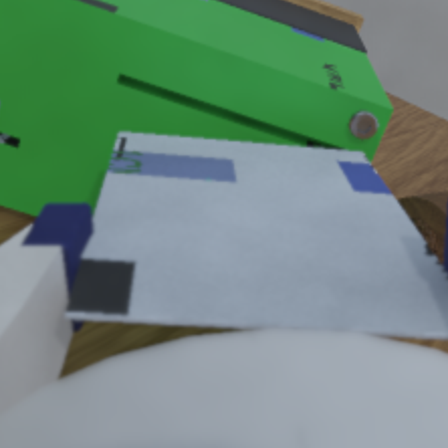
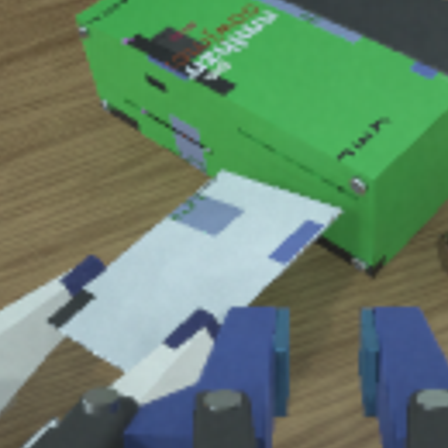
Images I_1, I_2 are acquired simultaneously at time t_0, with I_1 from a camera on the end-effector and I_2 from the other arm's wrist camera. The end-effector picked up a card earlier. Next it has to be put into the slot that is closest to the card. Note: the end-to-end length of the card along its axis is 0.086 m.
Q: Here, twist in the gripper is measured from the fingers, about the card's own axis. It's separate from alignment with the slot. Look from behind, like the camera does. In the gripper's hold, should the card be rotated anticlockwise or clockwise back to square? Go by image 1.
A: It should be rotated anticlockwise by 7.6 degrees.

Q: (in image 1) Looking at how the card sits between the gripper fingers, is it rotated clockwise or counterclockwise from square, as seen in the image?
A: Clockwise

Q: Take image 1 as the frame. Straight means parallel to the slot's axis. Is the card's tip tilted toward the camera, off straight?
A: No.

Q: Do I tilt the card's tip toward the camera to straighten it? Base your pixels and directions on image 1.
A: Yes.

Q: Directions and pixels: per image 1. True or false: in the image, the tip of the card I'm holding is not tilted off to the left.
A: False

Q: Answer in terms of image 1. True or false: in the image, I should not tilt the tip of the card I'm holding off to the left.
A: True

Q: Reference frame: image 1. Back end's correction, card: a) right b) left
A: b

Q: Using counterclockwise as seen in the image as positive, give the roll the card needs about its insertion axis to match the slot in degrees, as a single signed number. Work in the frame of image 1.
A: -12.9

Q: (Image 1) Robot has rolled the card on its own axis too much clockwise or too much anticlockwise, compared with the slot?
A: anticlockwise

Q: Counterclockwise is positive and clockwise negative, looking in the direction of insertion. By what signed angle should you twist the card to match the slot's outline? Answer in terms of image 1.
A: -12.9°

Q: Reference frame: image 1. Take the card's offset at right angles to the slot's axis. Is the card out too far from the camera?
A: Yes

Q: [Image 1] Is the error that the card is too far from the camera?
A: Yes

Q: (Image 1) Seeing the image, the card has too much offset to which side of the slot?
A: The right

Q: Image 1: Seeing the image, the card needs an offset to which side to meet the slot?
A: The left
